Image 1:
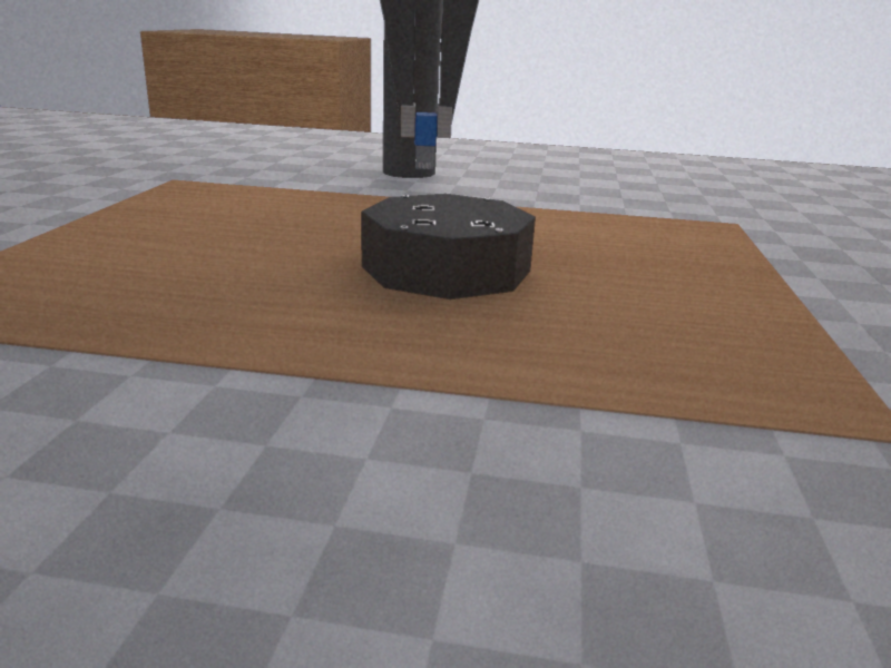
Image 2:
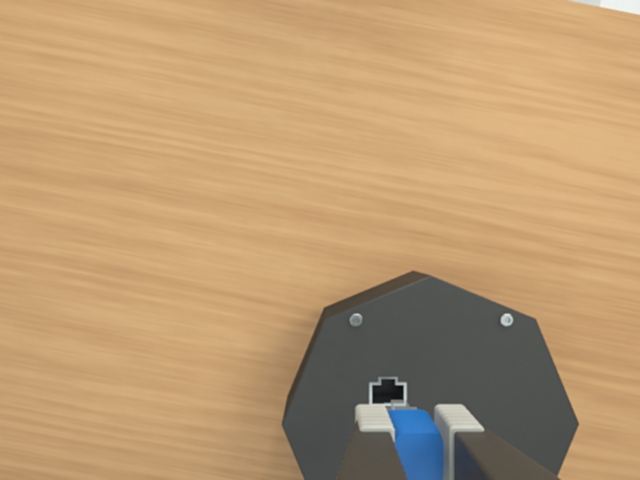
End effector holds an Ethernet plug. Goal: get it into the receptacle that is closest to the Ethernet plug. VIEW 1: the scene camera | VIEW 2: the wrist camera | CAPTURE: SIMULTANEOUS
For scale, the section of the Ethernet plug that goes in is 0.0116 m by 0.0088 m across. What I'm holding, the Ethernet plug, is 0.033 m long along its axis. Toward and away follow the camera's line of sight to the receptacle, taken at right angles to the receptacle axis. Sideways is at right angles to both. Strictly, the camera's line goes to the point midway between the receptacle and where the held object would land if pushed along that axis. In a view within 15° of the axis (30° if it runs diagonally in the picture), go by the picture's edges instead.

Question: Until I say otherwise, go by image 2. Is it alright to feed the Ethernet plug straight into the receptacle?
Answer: Yes. It's lined up and straight, so guide it straight in.
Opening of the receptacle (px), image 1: [423, 208]
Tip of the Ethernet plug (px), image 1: [424, 168]
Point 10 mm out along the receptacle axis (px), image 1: [423, 192]
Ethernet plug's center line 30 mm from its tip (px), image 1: [426, 119]
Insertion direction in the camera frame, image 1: [-0.04, 0.91, 0.41]
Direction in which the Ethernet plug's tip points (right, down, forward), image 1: [-0.05, 0.91, 0.41]
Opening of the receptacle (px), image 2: [388, 394]
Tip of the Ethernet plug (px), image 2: [398, 416]
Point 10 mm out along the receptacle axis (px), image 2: [391, 402]
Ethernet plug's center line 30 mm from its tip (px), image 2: [416, 453]
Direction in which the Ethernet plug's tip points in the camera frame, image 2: [-0.02, -0.01, 1.00]
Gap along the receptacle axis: 25.9 mm
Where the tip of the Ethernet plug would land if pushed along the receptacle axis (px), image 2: [387, 394]
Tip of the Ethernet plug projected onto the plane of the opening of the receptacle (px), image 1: [423, 207]
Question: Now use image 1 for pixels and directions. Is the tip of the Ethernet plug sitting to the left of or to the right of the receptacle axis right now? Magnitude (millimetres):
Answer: Left, 0.1 mm
